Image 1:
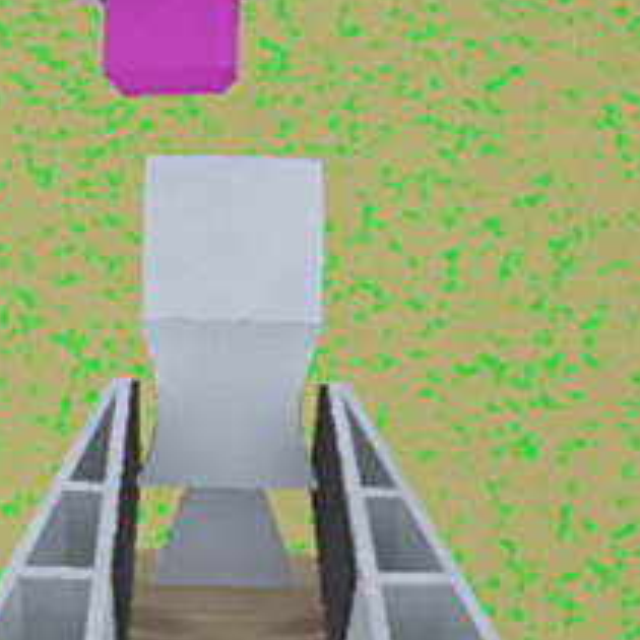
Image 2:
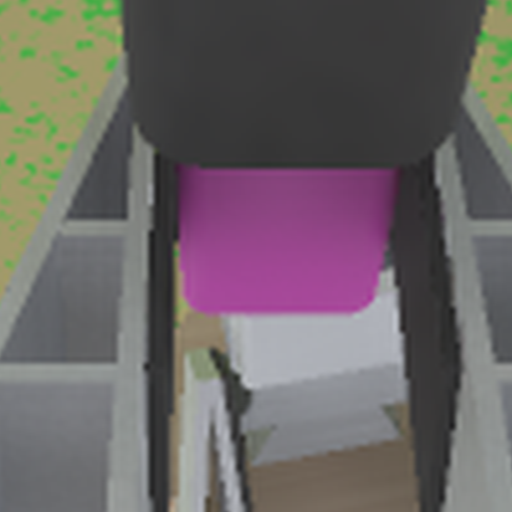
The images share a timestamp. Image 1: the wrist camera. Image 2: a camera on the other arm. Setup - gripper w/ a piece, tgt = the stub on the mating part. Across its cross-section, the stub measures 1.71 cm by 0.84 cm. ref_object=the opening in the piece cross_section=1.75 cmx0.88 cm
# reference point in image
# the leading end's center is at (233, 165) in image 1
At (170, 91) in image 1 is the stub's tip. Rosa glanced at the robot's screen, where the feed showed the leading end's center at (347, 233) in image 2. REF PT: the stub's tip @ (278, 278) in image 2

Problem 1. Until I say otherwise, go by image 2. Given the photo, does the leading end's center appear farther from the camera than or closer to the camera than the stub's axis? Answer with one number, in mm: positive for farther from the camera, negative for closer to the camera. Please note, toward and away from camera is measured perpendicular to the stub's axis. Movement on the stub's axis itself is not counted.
+8.9

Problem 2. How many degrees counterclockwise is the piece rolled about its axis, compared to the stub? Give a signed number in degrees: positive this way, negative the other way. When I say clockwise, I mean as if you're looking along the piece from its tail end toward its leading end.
-11

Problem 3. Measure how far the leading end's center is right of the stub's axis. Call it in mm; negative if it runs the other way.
+5.8

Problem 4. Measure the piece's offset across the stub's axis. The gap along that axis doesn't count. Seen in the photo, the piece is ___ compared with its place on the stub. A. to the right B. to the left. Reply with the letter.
A
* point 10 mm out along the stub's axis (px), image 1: (168, 168)
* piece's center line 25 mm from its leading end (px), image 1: (229, 353)
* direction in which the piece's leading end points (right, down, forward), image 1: [0.02, -1.00, -0.08]
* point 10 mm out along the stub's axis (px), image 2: (274, 318)
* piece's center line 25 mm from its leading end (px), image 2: (332, 325)
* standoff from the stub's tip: 8.3 mm
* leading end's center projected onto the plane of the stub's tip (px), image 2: (353, 196)
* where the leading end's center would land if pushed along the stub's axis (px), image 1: (234, 104)
